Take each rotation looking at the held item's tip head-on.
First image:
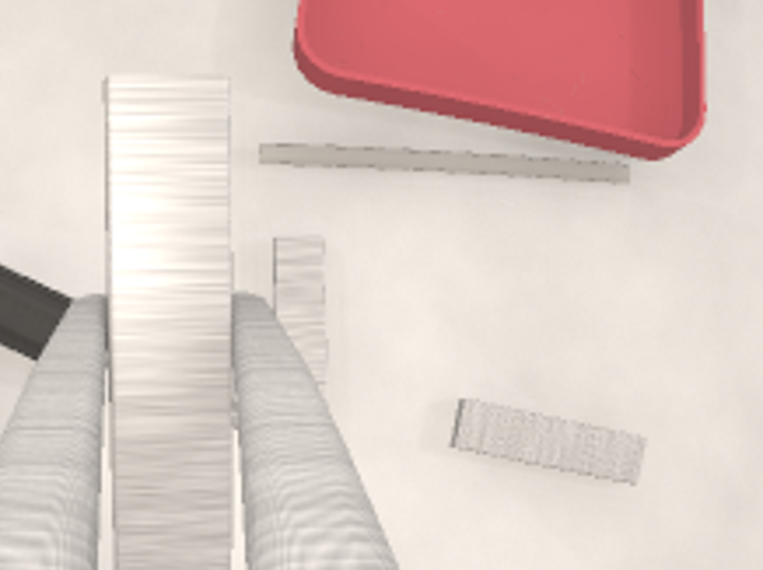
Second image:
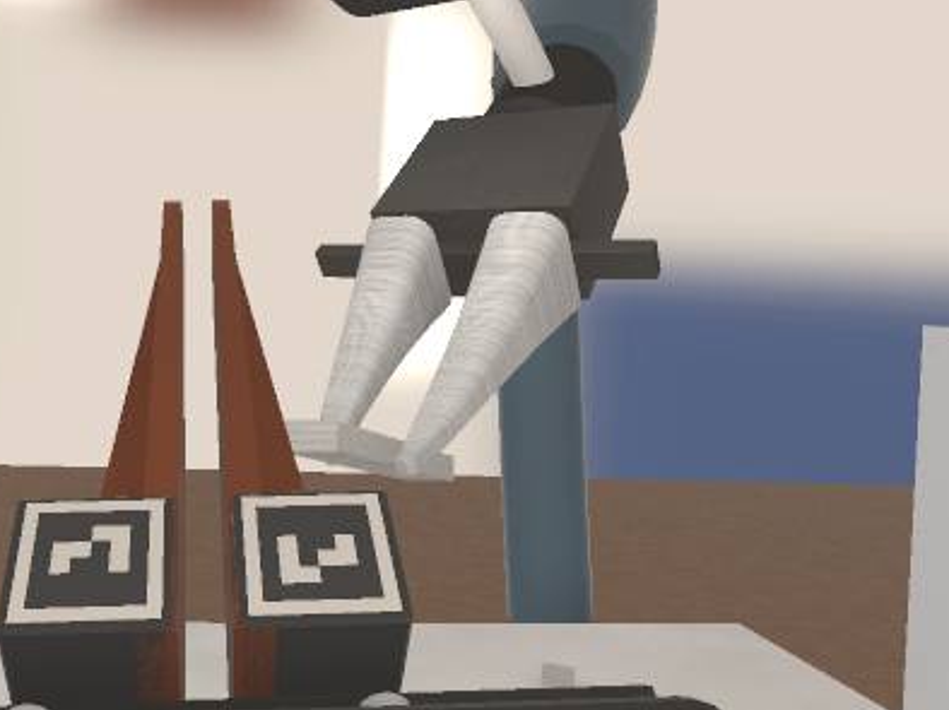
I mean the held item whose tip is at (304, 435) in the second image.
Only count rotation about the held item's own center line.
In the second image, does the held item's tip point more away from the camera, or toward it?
toward
